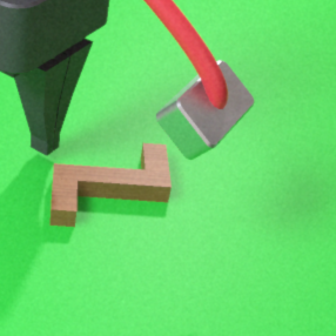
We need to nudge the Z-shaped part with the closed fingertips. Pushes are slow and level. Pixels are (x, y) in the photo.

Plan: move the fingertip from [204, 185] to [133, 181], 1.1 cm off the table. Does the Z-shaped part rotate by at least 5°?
No.
